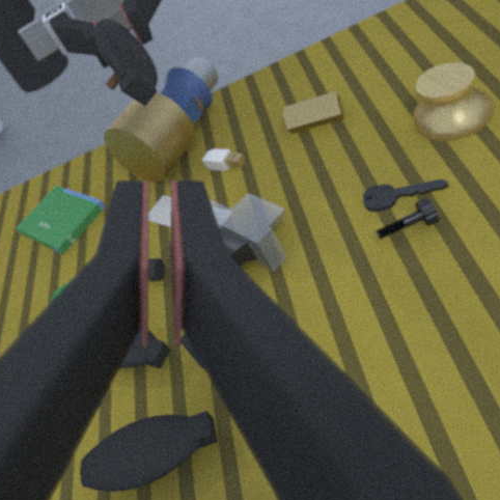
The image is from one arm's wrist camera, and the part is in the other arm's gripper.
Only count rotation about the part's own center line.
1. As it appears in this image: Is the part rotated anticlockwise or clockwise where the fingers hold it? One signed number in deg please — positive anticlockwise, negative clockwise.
24
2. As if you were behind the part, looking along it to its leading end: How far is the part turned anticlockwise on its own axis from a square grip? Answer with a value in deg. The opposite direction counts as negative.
-24
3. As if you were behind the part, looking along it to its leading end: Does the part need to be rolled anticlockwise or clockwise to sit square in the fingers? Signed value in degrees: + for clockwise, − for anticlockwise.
-24
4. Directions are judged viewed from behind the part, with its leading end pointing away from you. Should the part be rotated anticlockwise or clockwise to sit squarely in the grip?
anticlockwise
